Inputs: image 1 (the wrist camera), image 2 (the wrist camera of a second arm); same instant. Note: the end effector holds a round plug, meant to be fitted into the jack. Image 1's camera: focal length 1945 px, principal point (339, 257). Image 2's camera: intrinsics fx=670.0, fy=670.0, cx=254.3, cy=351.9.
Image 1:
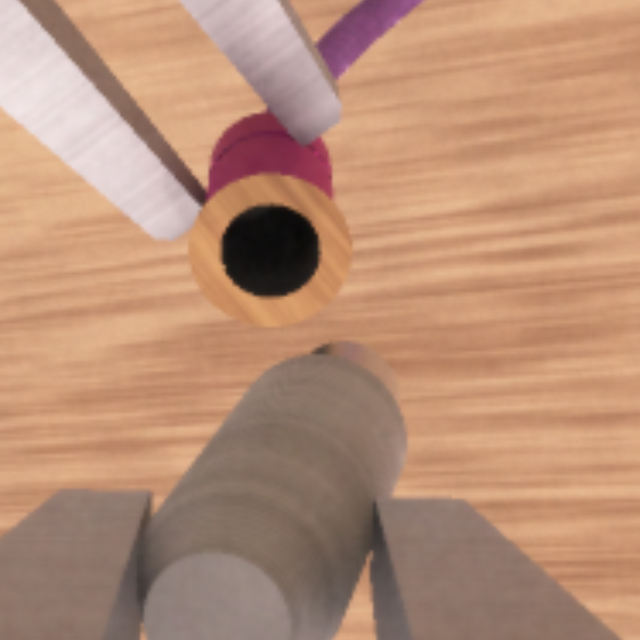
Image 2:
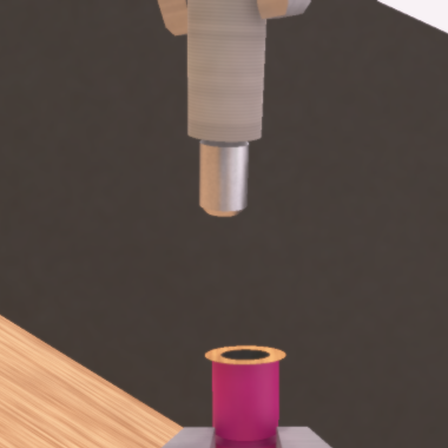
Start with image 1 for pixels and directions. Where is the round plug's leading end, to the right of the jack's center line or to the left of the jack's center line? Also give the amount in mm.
6 mm right
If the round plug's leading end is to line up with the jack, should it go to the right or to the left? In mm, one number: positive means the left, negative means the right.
6
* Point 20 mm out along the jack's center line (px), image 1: (270, 339)
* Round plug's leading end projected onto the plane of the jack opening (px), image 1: (337, 266)
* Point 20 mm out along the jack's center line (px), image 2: (244, 248)
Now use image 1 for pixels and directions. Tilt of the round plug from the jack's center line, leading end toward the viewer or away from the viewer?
Away
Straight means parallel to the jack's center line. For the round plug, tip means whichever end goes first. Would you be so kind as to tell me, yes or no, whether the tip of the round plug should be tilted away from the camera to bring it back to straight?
No
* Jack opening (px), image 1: (270, 251)
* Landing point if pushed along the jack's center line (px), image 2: (224, 349)
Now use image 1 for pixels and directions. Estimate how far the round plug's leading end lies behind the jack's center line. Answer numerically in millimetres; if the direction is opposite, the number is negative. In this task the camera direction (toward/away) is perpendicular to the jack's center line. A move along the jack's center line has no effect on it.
2
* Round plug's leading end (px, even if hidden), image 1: (347, 390)
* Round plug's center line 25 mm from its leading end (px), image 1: (294, 485)
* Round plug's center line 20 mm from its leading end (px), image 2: (225, 99)
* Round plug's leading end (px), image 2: (223, 211)
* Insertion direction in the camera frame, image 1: [-0.03, -0.37, 0.93]
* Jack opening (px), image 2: (245, 354)
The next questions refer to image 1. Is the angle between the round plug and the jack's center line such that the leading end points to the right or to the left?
Right
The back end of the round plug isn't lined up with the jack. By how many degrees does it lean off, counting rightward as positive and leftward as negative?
-10.2°
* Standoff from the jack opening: 27 mm
